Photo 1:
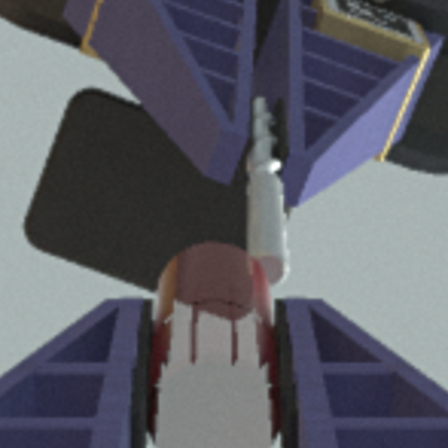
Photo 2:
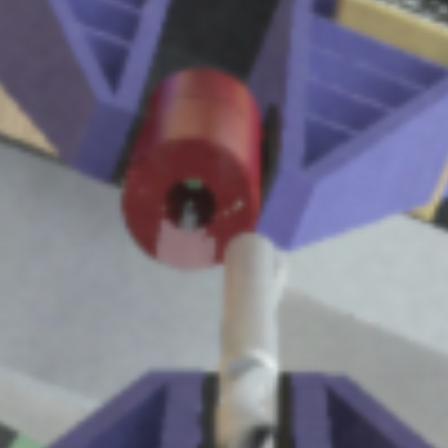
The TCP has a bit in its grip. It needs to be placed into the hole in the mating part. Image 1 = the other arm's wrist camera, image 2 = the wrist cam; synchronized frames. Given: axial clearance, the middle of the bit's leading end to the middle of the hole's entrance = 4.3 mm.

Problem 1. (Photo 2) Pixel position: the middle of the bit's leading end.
x=250, y=256

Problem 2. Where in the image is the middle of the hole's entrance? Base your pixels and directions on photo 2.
x=190, y=205

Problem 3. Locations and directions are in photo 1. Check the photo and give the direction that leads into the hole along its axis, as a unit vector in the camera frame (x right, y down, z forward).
[0.00, 0.35, -0.94]

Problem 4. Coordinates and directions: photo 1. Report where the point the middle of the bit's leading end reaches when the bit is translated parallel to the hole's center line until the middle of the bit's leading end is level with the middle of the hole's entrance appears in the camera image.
x=270, y=286

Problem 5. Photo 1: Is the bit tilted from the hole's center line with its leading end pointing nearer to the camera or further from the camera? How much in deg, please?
2° further

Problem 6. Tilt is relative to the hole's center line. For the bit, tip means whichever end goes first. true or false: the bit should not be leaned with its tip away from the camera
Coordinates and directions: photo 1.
true

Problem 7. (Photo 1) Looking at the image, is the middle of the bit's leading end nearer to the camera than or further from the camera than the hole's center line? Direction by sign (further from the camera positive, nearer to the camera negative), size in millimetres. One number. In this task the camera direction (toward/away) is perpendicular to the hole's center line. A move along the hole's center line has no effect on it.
-0.5

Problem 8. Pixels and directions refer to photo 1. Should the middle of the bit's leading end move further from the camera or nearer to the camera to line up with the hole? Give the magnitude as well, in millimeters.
0.5 mm further

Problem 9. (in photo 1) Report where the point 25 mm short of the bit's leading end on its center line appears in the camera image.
x=264, y=185

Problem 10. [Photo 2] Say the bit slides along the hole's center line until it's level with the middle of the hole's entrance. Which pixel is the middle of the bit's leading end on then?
x=250, y=239

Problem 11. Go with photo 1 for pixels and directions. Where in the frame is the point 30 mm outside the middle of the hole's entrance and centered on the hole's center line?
x=213, y=196

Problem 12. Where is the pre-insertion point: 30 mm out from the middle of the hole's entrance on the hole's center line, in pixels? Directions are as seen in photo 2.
x=172, y=331

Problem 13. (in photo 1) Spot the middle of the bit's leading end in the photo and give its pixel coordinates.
x=268, y=270

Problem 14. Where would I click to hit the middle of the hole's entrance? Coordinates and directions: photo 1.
x=213, y=294

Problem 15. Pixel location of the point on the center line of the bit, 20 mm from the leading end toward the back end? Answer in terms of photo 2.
x=247, y=352

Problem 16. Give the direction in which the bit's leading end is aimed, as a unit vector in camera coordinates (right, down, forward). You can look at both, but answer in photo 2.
[0.01, -0.37, 0.93]

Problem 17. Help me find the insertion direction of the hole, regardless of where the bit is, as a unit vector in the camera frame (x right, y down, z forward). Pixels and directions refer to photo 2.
[0.01, -0.34, 0.94]

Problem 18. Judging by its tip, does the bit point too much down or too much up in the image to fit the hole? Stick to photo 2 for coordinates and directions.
up

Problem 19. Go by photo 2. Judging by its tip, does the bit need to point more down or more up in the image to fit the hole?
down
